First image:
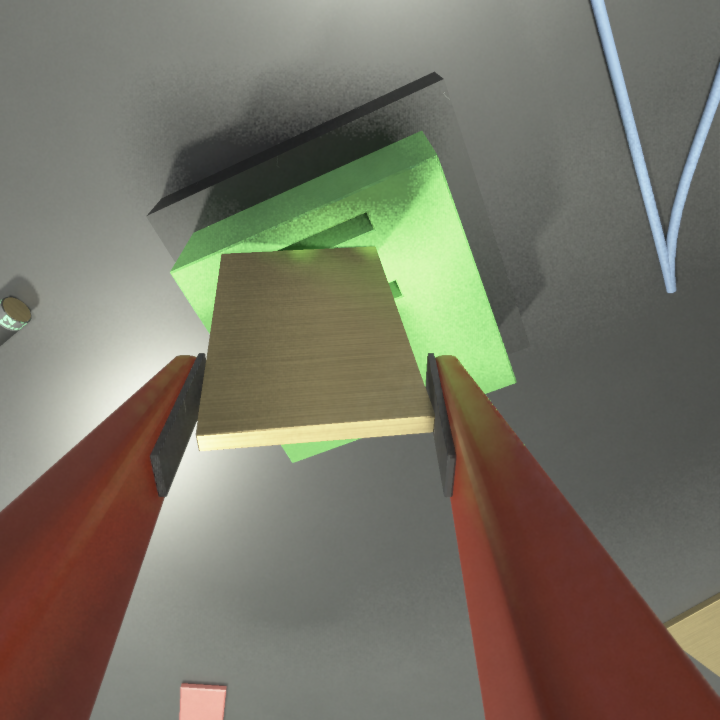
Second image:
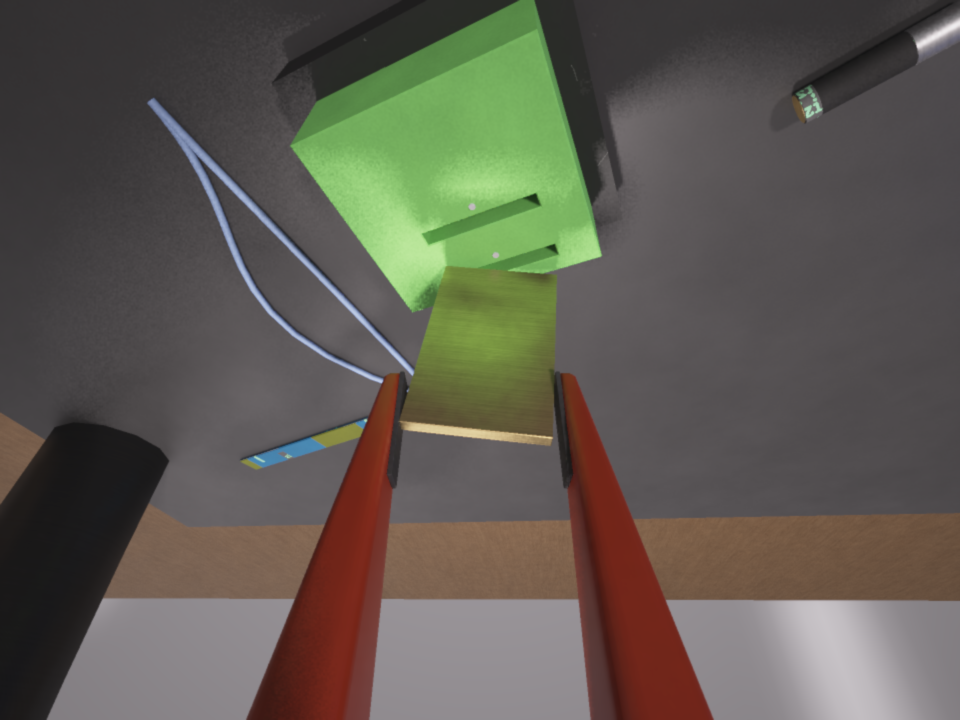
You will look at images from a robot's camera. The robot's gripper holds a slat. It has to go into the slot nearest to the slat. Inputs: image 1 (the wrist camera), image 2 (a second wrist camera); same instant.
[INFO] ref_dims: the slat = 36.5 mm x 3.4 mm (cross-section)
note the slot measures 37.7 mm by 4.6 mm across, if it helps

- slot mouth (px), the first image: (299, 251)
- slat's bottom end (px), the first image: (299, 256)
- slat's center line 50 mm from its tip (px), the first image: (312, 380)
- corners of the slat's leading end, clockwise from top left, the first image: (221, 253), (375, 245), (375, 258), (223, 266)
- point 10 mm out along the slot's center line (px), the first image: (296, 267)
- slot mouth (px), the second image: (501, 267)
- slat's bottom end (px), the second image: (500, 274)
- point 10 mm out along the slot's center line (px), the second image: (501, 287)
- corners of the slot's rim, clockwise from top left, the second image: (448, 278), (554, 244), (558, 255), (453, 287)
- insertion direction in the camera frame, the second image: [0.03, -0.77, 0.64]
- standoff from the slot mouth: 3.3 mm
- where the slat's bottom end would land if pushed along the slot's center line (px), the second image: (500, 267)
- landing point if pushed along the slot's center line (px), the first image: (300, 251)
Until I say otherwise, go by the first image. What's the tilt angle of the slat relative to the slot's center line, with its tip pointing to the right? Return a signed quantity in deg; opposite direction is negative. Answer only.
-5.9
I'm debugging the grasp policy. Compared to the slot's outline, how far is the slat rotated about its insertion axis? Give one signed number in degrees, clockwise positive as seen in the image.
23.2°
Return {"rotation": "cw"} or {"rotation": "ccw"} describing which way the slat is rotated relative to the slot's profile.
{"rotation": "cw"}
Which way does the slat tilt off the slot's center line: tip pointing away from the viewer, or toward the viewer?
toward
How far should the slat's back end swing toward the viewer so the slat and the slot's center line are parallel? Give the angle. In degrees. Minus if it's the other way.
2.7
